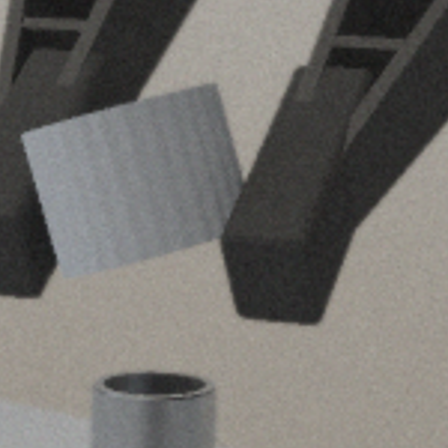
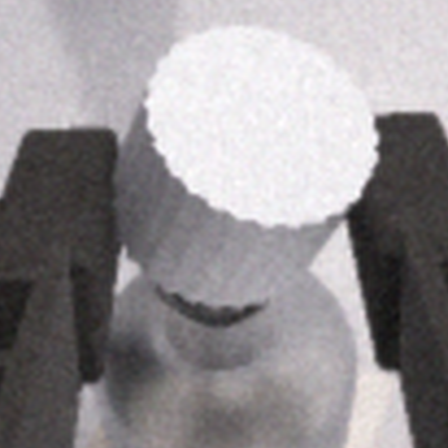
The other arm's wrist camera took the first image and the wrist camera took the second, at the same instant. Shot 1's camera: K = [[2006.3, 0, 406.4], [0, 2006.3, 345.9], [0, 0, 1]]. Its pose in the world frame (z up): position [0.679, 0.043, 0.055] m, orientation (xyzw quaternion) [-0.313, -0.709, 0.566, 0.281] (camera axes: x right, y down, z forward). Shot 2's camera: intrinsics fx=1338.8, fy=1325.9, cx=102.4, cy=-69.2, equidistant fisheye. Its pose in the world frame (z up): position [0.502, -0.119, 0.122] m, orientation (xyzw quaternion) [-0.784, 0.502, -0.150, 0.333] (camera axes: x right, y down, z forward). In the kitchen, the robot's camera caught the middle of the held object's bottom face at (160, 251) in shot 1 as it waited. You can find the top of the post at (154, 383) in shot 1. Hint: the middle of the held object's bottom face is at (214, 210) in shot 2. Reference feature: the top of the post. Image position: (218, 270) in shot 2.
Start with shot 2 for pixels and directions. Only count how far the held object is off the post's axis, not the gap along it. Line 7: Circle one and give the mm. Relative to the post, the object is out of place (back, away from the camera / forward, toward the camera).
Forward, toward the camera, 0.7 mm
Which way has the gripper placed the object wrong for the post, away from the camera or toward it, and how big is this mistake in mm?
Toward the camera, 0.7 mm.
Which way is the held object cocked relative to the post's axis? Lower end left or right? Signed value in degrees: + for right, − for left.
-18
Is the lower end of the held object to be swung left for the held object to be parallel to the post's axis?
No
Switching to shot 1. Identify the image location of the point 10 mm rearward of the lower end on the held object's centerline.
(130, 146)
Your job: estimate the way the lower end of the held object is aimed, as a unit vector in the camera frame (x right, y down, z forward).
[0.26, 0.96, 0.12]
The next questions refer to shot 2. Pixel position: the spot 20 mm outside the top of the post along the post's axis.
(211, 155)
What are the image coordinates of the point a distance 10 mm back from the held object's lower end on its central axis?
(250, 146)
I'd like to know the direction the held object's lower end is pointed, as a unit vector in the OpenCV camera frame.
[-0.21, 0.66, 0.72]
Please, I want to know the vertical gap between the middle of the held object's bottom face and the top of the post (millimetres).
12.4
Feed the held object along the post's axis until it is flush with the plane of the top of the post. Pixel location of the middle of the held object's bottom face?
(218, 277)
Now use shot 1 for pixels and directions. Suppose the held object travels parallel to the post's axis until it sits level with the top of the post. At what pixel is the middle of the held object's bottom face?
(157, 382)
